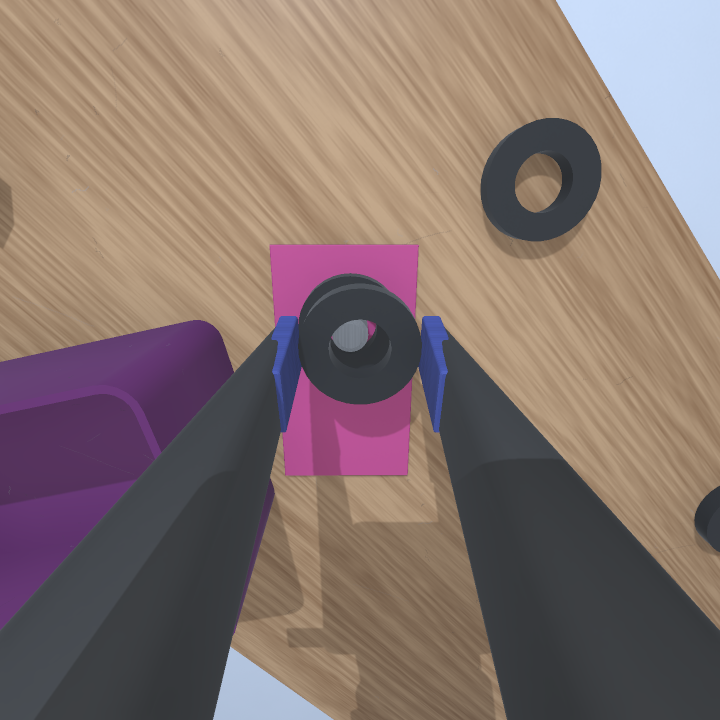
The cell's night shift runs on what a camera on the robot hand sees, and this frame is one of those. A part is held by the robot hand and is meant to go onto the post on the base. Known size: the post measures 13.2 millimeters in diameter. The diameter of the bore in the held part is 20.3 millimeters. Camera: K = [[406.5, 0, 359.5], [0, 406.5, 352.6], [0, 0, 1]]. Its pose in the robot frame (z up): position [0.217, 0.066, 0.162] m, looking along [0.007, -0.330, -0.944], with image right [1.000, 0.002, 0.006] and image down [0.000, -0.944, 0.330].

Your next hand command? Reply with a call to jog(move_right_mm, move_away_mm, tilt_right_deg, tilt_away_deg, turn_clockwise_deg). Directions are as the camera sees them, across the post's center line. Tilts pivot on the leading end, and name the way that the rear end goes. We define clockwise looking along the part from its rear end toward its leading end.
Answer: jog(-3.5, 0.6, 0, -2, 0)
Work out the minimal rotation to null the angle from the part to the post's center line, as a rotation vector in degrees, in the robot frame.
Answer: [-2, 0, 0]
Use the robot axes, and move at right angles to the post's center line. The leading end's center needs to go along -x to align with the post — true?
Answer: yes
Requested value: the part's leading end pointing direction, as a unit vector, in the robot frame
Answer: [0.01, 0.03, -1.00]
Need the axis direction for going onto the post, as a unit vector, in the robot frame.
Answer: [0.00, 0.00, -1.00]
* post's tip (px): x=350, y=336
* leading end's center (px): x=359, y=341
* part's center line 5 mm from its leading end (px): x=359, y=346
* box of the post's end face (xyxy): [337, 324, 362, 348]
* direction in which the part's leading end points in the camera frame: [0.00, -0.36, 0.93]
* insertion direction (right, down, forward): [-0.01, -0.33, 0.94]
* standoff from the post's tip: 7.7 mm
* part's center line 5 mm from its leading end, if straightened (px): x=360, y=346
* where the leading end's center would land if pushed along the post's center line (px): x=359, y=335
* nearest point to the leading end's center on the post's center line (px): x=349, y=342
